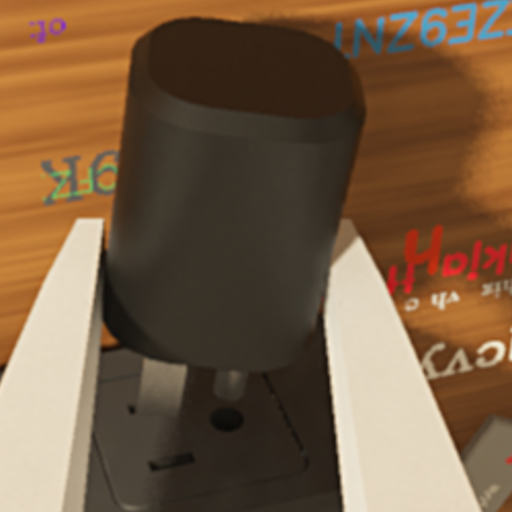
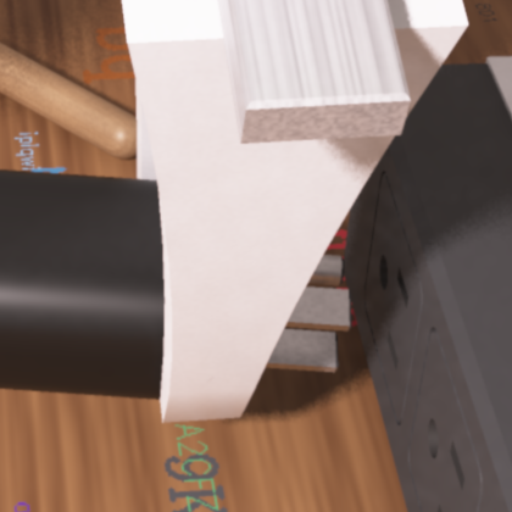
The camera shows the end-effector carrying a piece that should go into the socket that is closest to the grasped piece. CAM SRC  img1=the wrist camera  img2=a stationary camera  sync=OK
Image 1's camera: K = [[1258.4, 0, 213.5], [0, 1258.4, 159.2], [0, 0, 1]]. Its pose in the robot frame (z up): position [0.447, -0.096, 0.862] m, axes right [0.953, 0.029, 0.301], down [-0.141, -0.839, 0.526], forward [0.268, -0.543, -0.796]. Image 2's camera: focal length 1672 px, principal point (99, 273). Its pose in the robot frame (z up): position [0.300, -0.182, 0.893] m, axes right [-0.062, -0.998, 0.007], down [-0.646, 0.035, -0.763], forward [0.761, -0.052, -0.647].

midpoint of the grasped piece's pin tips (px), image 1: (191, 388)
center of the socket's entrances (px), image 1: (191, 426)
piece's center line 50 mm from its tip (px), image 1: (240, 119)
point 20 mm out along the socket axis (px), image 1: (194, 330)
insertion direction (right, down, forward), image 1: [-0.03, 0.84, 0.54]
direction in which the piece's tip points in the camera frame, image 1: [-0.14, 0.82, 0.55]
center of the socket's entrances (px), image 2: (391, 297)
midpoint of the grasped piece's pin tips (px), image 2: (343, 303)
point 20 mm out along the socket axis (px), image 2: (262, 301)
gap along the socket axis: 7.3 mm
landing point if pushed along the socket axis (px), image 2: (390, 301)
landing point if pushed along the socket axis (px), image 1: (190, 422)

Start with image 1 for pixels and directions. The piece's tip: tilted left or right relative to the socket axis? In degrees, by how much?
left, 7 degrees

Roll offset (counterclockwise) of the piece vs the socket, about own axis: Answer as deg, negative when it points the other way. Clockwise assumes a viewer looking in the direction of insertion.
-18

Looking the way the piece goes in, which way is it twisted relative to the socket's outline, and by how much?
Clockwise, 18°

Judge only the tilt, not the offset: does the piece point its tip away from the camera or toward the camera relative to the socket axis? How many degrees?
away, 1 degree

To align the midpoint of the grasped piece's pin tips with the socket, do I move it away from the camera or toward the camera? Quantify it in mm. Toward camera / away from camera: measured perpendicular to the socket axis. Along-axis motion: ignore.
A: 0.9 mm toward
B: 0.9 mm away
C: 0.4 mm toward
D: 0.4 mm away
A

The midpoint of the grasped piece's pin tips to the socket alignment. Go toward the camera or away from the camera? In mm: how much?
toward, 0.9 mm
